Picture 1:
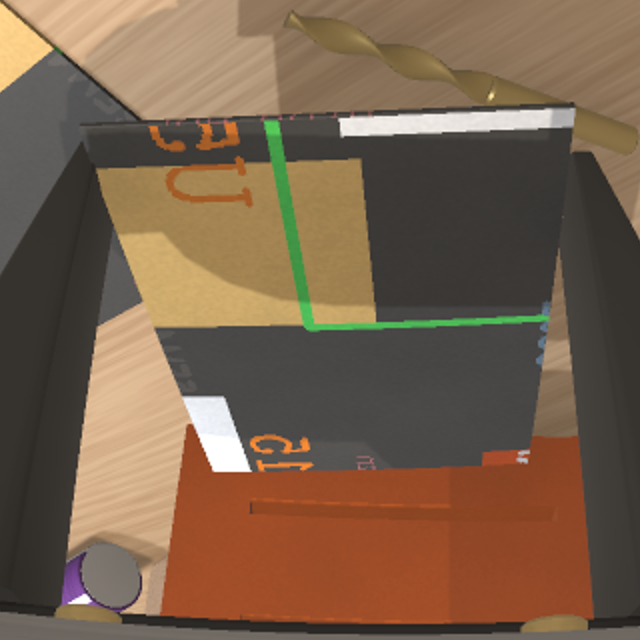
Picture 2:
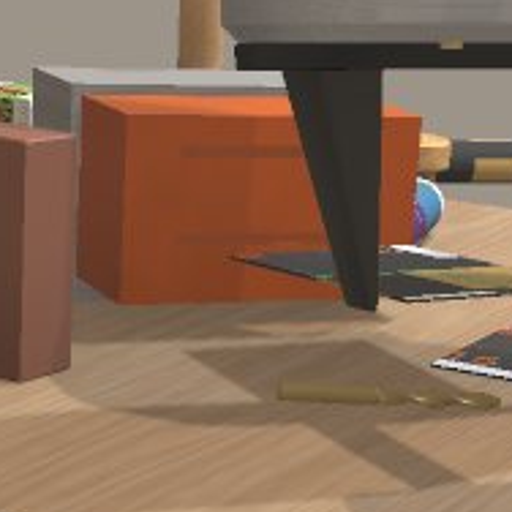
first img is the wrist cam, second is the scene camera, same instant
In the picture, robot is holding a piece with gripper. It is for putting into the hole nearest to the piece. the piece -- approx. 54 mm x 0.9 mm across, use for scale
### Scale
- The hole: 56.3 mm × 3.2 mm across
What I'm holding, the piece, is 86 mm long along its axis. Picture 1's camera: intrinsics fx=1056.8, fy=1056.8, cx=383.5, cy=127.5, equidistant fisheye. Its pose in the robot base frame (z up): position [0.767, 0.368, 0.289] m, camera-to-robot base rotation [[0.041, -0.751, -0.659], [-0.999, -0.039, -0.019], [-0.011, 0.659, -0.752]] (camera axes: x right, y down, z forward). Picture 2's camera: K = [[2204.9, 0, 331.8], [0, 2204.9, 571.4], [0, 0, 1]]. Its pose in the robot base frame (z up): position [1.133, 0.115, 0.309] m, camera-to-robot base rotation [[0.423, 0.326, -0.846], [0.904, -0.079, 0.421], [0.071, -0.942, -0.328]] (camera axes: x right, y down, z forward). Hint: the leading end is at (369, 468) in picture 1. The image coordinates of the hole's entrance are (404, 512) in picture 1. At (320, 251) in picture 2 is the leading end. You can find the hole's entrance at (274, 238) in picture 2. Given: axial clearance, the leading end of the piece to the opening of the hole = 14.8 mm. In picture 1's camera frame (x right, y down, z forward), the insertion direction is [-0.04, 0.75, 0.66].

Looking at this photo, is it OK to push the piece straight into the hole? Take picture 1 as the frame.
Not yet. Tilt the piece's back end 5 degrees to the right and 5 degrees further from the camera, pivoting on its leading end. Shift the piece 6.9 mm to the right. Then slide it straight in.
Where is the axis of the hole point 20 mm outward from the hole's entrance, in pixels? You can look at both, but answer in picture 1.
(411, 456)
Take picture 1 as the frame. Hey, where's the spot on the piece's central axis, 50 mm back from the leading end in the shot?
(347, 305)
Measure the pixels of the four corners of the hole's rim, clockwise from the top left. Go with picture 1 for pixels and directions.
(250, 498), (556, 505), (558, 520), (249, 513)
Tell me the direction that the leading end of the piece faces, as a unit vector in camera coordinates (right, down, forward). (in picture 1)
[0.05, 0.69, 0.72]
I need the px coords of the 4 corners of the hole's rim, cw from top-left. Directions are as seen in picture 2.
(177, 234), (368, 231), (367, 243), (176, 246)
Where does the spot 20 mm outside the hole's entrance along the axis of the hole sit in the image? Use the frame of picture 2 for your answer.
(304, 254)
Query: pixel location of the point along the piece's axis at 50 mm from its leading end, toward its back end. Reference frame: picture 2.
(421, 275)
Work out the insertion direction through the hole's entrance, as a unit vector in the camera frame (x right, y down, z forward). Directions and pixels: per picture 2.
[-0.42, -0.33, 0.85]
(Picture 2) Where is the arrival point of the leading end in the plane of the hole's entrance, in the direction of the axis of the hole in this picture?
(297, 240)
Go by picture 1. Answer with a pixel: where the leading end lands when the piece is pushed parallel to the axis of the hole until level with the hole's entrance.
(367, 508)
